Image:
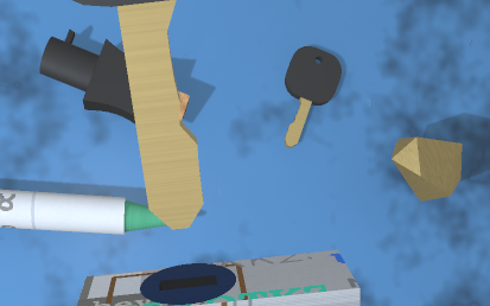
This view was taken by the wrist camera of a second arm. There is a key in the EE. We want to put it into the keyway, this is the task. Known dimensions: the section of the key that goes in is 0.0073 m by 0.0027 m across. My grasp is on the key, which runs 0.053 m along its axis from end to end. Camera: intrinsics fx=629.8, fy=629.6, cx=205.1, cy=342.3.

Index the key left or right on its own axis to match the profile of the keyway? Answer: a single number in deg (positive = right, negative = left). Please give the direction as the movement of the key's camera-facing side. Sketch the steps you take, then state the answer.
Across its tip, its midline runs from (172,225) to (188,223)
Matched to the keyway, that would run from (172,225) to (188,223)
So it's rolled about 0°
Answer: 0
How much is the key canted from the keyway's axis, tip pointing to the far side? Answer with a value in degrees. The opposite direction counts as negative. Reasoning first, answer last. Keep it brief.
If it were straight, the key would be seen about 71° from end-on
It's seen about 66° from end-on
Its back end leans 71 - 66 = 5° to the near side, so its tip points to the far side
Answer: 5
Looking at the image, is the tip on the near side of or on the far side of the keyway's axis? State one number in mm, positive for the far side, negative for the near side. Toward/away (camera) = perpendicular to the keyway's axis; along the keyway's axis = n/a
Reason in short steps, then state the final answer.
Tip at (180,224), keyway at (188,282)
Gap along the axis ≈ 8.5 mm
Pushed straight in, it lands at (187,282)
Its miss has a component of 0.0 px to the near side
Scale that way ≈ 2.98 px/mm
Offset = 0.0 / 2.98 = 0.0 mm
Answer: 0.0
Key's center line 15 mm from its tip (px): (165,106)
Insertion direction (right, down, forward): [0.10, 0.86, 0.50]
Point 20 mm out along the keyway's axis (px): (169,134)
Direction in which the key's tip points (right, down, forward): [0.10, 0.82, 0.57]
